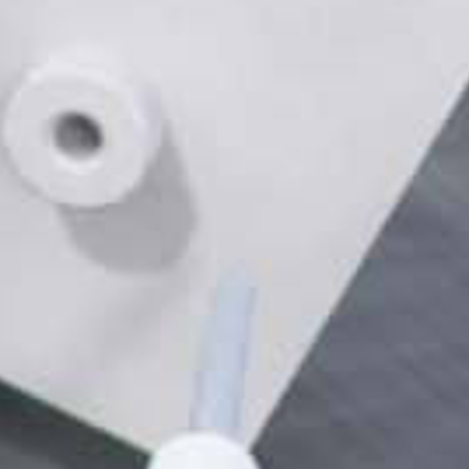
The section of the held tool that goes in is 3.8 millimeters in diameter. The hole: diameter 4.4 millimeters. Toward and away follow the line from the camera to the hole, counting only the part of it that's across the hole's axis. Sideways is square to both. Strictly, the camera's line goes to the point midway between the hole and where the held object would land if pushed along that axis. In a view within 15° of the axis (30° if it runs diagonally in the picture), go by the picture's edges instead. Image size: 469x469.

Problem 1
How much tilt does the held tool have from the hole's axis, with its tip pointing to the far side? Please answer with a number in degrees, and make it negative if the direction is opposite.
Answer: 0
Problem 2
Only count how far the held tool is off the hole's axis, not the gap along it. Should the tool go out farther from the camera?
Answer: No
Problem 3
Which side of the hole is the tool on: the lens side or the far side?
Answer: the far side
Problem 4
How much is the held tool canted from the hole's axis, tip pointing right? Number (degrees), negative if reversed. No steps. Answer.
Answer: -4
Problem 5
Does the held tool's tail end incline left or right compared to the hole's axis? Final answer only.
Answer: right
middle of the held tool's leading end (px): (237, 264)
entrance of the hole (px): (76, 142)
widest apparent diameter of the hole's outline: 52 px
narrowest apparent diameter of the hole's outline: 45 px
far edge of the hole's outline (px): (67, 162)
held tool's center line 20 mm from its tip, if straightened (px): (205, 361)
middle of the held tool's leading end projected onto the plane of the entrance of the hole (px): (244, 244)
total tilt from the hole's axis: 4°
